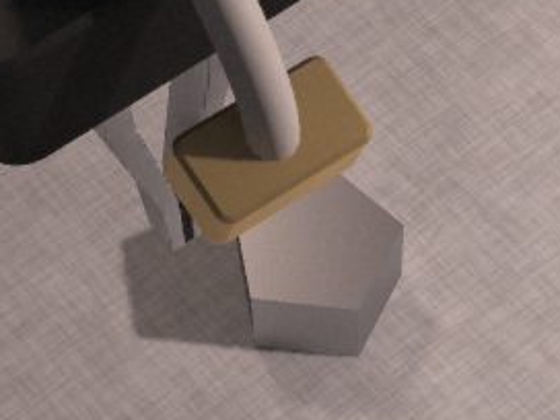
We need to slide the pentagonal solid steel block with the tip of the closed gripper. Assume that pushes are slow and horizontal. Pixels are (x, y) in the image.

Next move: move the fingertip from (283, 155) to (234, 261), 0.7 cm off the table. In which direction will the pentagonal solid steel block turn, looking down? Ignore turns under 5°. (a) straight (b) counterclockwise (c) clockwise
b
